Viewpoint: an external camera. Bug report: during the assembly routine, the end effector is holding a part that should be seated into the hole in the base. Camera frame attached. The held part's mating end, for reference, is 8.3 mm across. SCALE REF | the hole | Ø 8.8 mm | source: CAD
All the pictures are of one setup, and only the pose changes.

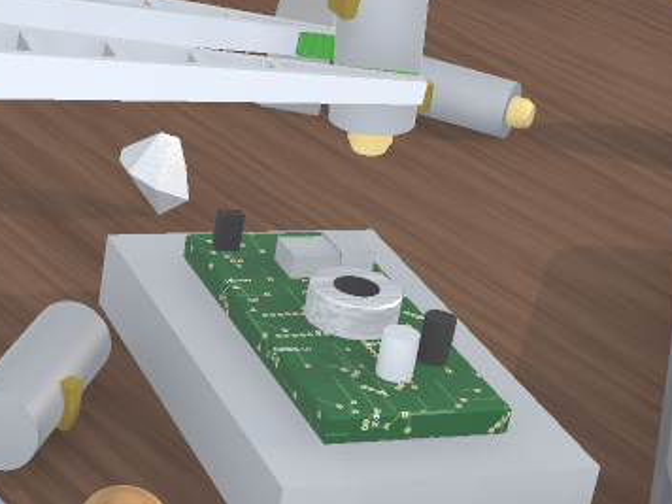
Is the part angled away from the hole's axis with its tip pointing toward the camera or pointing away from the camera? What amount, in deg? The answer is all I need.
away, 2.5 deg
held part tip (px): [369, 149]
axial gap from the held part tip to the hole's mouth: 28.1 mm

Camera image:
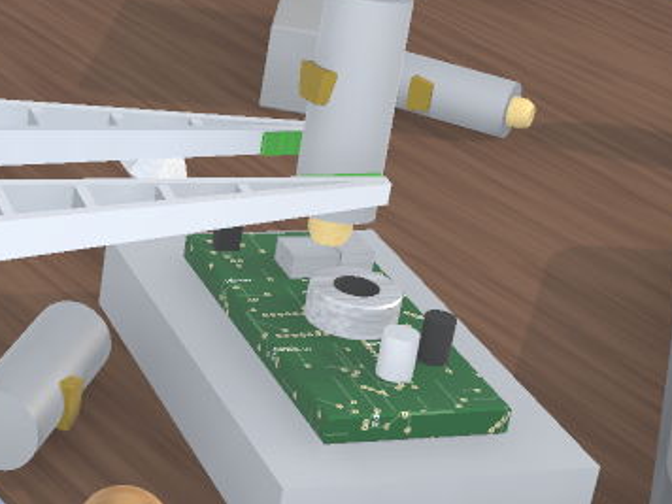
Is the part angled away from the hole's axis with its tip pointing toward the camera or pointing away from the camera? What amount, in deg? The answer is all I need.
toward, 6.9 deg
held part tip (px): [327, 240]
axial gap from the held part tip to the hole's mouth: 9.7 mm

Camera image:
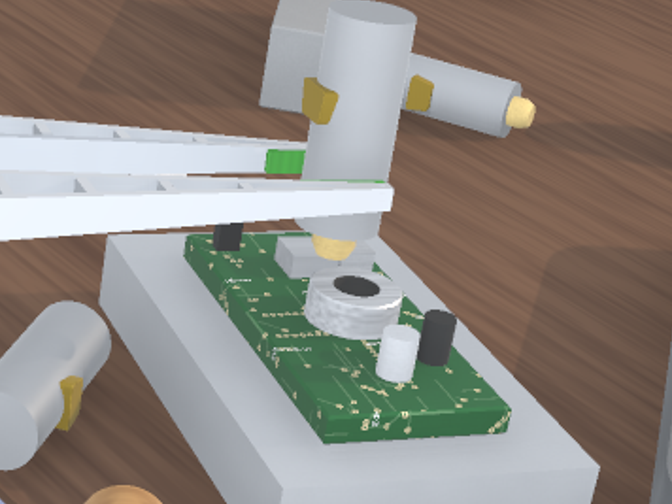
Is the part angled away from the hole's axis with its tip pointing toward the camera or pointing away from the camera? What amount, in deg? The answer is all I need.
toward, 2.5 deg
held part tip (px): [331, 253]
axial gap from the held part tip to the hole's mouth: 7.0 mm

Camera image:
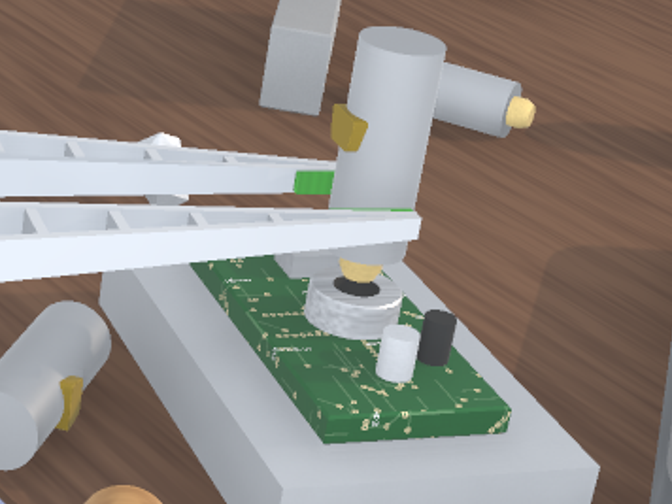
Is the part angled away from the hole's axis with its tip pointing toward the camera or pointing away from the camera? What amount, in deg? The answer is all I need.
0.0 deg
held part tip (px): [358, 275]
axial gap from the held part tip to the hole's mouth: 2.3 mm

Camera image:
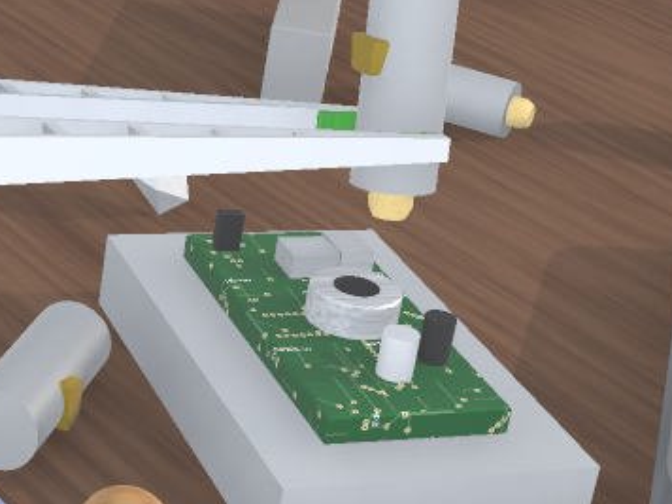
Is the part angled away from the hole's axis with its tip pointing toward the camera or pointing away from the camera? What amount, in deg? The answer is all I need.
toward, 8.7 deg
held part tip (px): [388, 216]
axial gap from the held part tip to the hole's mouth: 17.6 mm

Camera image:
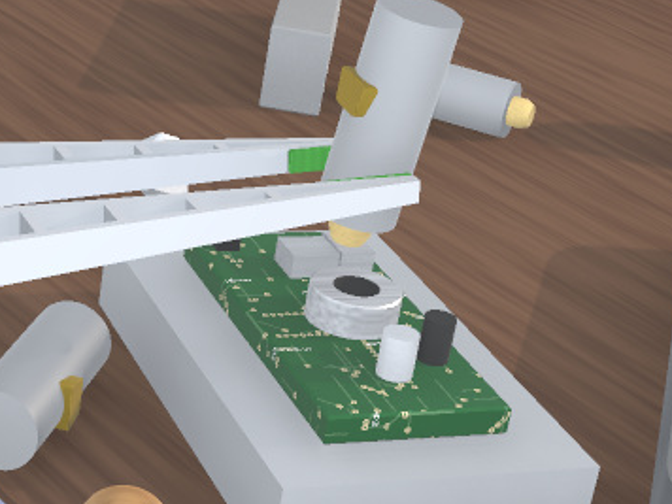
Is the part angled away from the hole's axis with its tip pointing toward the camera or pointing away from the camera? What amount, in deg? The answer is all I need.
away, 1.4 deg
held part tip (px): [346, 239]
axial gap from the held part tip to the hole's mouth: 9.4 mm

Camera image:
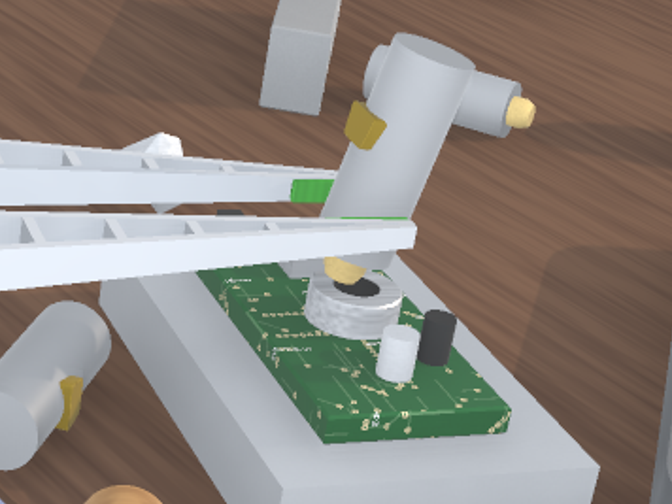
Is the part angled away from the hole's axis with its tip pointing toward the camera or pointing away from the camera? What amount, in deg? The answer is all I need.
toward, 4.6 deg
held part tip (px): [339, 276]
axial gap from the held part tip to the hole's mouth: 1.4 mm
